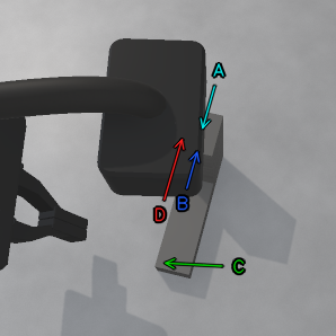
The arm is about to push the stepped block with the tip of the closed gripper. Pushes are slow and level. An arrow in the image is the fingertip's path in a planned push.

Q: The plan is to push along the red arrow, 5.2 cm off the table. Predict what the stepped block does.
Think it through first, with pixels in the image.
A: The push goes from [164, 200] to [181, 139].
In the image, it goes mostly up.
The center of mass is at [195, 180]. Projected to the push's height, it's at [192, 163].
The push's line passes left of the center of mass.
Pushing up, left of the center of mass, turns it clockwise.
Answer: It slides, and turns clockwise by about 15° (seen from above).
